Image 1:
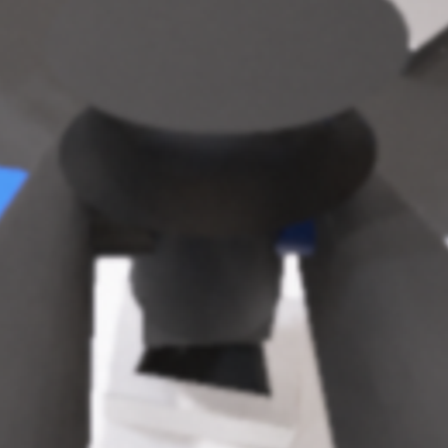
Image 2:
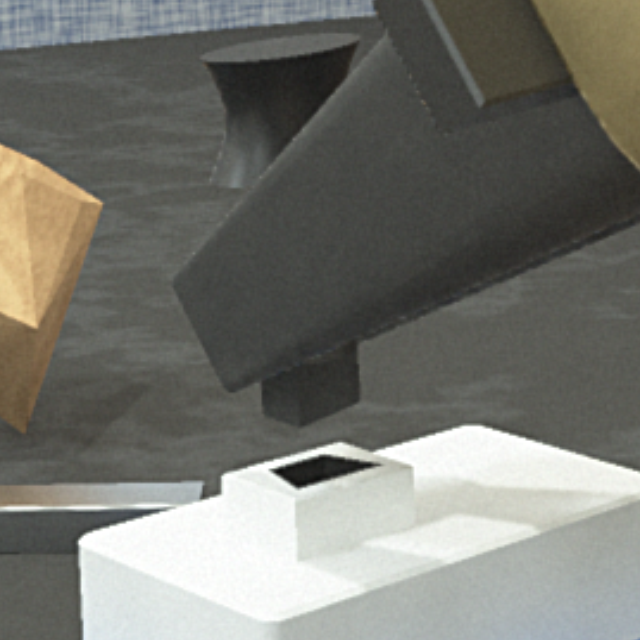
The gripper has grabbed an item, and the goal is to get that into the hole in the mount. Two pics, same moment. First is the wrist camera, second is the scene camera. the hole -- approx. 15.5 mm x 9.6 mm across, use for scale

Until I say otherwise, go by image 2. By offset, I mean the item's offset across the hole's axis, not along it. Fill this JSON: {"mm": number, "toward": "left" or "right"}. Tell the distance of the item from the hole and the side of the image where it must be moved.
{"mm": 1, "toward": "right"}
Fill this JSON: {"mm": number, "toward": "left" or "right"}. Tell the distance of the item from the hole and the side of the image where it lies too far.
{"mm": 1, "toward": "left"}
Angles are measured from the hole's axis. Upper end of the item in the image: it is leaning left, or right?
left
